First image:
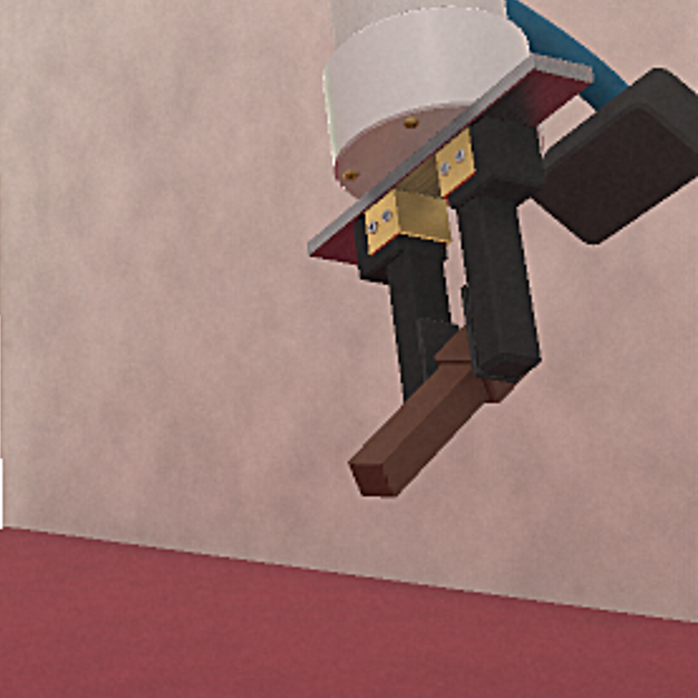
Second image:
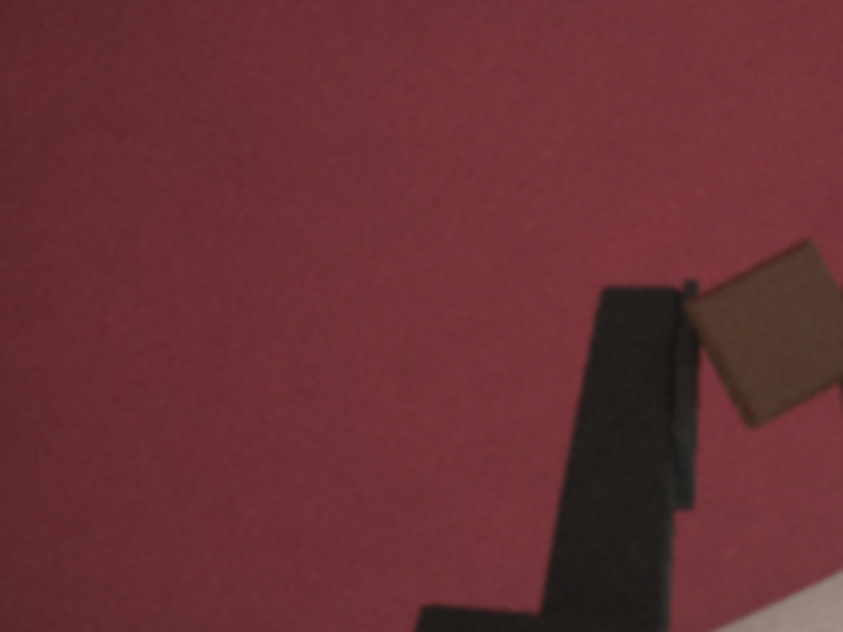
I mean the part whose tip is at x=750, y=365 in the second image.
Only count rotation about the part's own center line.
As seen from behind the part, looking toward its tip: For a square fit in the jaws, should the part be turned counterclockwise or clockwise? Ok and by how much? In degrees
clockwise, 28°
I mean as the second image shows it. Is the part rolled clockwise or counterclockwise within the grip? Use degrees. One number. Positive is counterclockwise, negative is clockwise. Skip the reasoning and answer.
28
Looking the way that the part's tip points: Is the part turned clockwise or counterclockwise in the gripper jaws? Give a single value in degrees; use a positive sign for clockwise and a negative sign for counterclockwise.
-28
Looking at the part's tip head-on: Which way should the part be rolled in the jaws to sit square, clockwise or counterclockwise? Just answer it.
counterclockwise
